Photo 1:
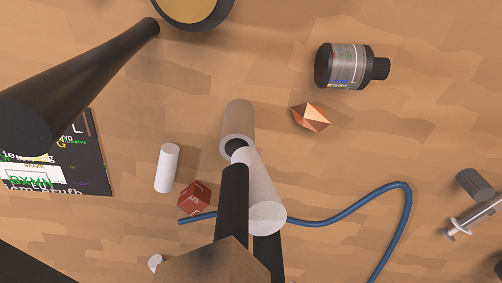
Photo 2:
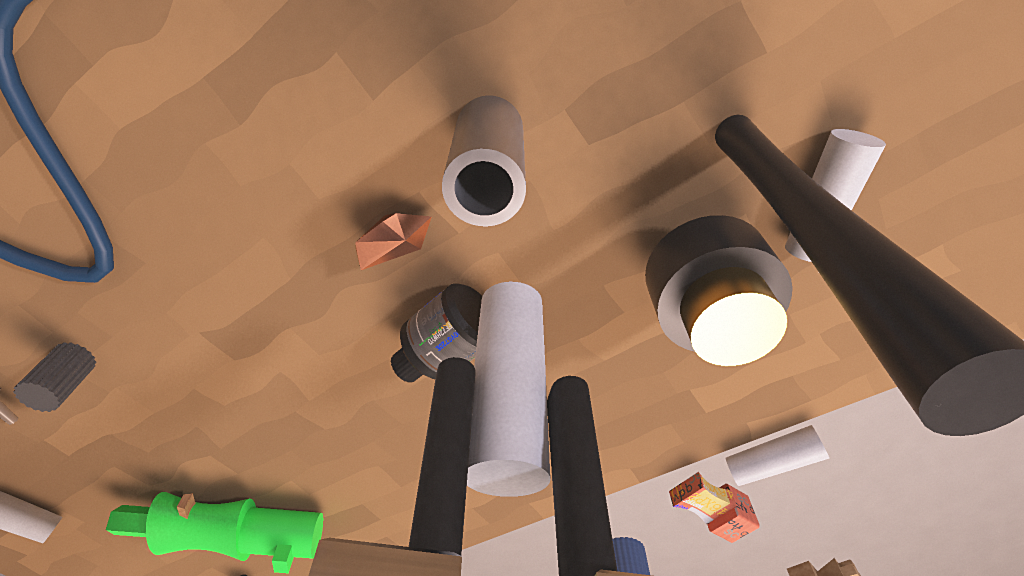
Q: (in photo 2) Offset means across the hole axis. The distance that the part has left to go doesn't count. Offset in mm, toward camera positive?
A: -14.3 mm

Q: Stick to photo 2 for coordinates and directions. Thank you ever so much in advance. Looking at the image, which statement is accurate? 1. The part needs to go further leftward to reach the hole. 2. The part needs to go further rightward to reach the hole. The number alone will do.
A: 1

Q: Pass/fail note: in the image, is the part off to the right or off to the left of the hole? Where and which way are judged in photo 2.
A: Off to the right

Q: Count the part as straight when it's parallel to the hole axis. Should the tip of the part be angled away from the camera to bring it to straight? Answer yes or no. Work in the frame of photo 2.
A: yes
